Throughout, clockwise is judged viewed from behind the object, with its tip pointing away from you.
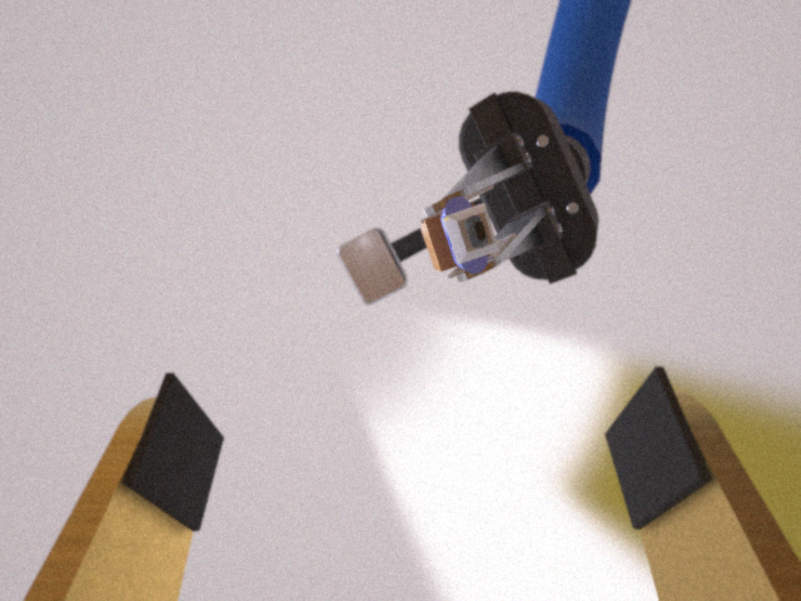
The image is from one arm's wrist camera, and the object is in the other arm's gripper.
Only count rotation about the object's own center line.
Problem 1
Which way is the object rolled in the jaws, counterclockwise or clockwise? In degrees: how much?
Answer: Counterclockwise, 8°
